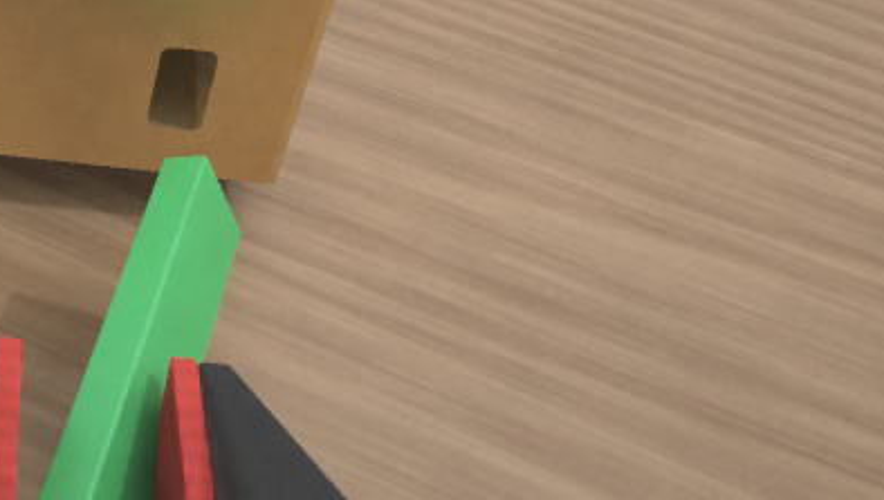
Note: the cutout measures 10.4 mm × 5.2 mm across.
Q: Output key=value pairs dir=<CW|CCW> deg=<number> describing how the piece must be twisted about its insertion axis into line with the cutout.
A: dir=CW deg=30.0

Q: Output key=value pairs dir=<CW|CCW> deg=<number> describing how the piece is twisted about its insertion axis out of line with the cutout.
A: dir=CCW deg=30.0

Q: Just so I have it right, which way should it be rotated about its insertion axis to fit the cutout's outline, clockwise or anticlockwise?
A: Clockwise

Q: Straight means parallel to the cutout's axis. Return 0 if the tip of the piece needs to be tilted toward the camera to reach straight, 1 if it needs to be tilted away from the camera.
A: 0

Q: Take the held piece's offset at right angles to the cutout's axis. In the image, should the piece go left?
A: Yes

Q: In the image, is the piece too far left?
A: No

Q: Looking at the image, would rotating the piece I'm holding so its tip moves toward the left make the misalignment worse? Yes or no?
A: No

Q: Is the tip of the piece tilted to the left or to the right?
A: The tip is tilted to the right.
